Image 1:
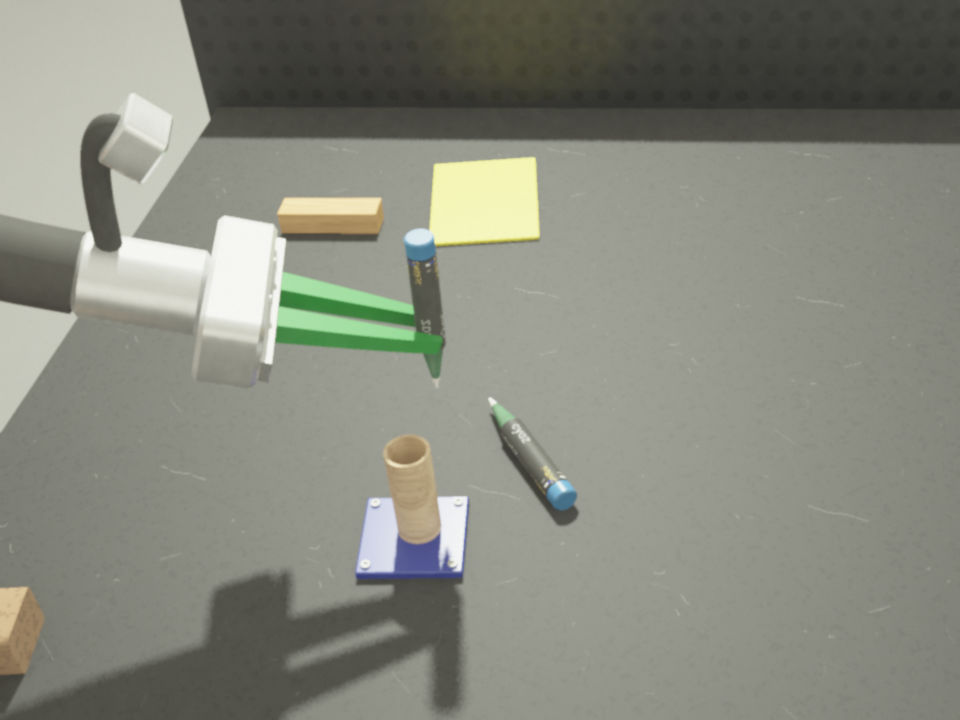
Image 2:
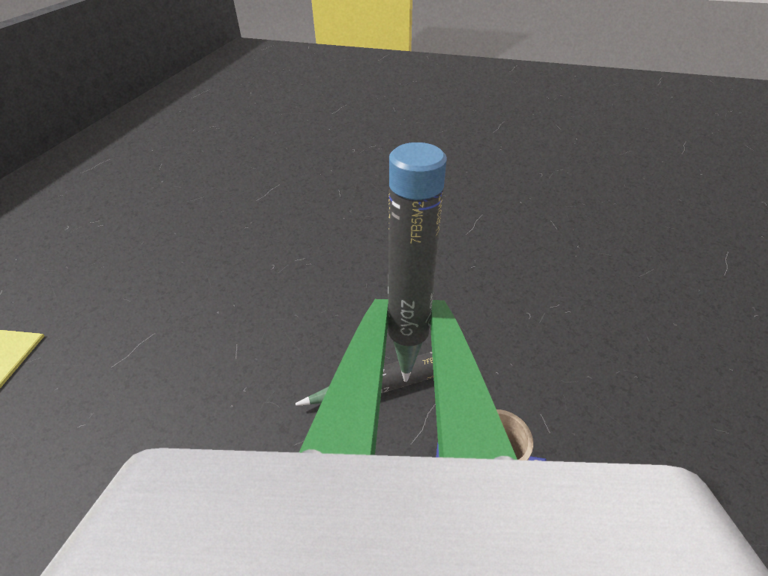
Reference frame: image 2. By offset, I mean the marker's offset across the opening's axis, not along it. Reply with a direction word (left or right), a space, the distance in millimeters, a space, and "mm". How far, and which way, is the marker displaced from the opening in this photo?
left 42 mm
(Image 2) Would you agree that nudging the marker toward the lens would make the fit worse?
No
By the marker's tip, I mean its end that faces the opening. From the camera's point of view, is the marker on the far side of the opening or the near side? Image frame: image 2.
The far side
